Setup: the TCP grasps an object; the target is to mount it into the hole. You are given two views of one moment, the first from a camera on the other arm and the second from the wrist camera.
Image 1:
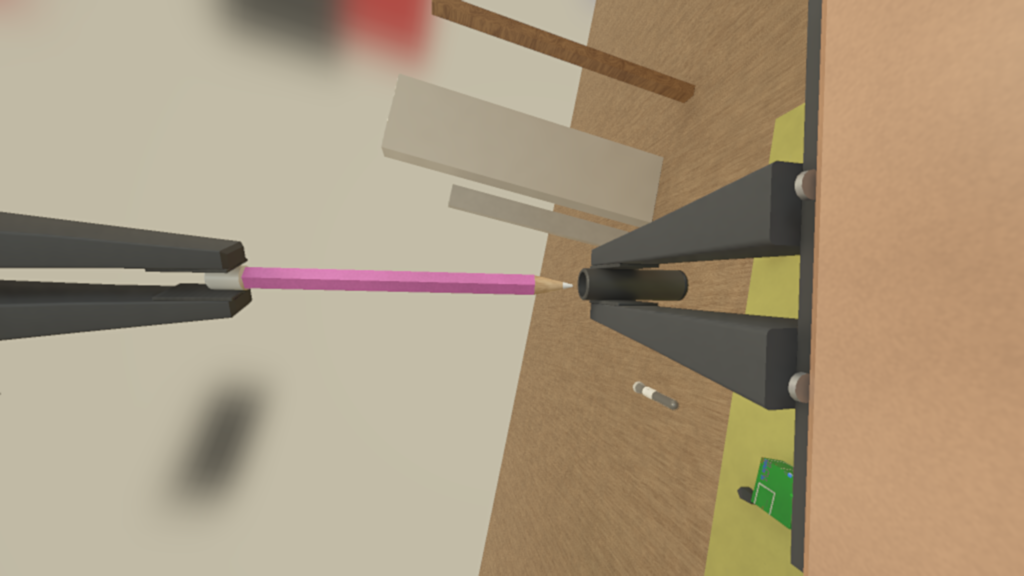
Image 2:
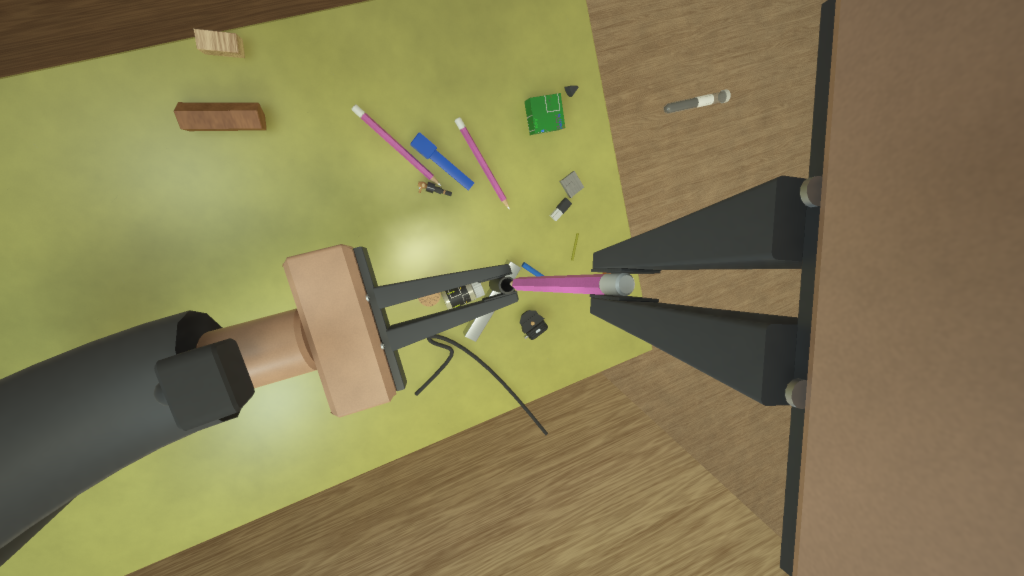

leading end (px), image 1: (572, 285)
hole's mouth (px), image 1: (582, 284)
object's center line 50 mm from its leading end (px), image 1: (443, 282)
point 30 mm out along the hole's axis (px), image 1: (506, 283)
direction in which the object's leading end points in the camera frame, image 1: [1.00, 0.02, 0.07]
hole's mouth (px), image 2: (507, 285)
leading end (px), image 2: (510, 283)
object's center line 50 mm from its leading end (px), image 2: (538, 283)
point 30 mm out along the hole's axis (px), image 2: (517, 286)
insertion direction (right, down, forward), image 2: [-0.24, -0.05, 0.97]
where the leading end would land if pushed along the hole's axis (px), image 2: (509, 283)
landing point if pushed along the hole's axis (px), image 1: (580, 286)

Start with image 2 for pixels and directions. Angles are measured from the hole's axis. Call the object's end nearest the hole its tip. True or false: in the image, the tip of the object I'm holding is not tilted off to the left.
False

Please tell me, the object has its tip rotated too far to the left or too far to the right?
Too far to the left.

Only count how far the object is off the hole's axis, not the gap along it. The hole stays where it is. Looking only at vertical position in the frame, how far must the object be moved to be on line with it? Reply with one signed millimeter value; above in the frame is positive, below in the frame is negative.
-1 mm

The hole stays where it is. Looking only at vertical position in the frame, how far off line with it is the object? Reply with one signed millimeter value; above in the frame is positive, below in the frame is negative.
+1 mm

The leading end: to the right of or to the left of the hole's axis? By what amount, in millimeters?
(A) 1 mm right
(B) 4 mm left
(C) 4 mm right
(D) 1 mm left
A

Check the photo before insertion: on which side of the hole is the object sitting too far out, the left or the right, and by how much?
The right, 1 mm

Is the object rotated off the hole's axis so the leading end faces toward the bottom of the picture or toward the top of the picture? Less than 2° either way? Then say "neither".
neither

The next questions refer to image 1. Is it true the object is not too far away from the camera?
No

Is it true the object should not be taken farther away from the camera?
Yes
